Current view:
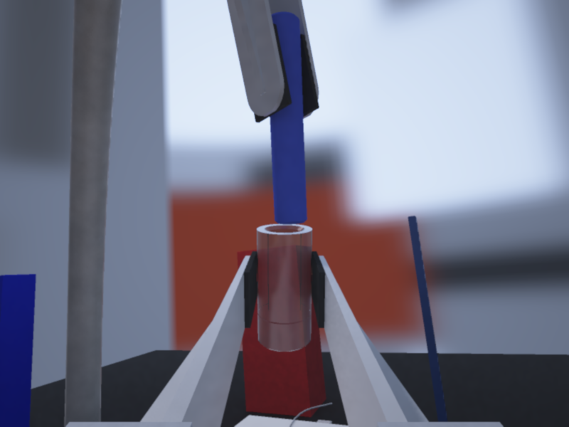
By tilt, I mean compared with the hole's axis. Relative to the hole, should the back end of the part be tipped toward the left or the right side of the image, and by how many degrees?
Toward the right side, 3 degrees
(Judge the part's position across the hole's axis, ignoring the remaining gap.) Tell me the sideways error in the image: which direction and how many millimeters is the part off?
Right, 3 mm
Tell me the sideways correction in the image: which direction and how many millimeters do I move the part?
Left, 3 mm
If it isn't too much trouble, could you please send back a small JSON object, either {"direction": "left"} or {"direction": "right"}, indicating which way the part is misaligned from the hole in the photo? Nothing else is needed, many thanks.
{"direction": "right"}
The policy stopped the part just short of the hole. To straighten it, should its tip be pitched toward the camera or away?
Its tip should be pitched away from the camera.
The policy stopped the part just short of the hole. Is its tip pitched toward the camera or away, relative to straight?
Its tip is pitched toward the camera.
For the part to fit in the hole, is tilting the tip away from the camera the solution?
Yes
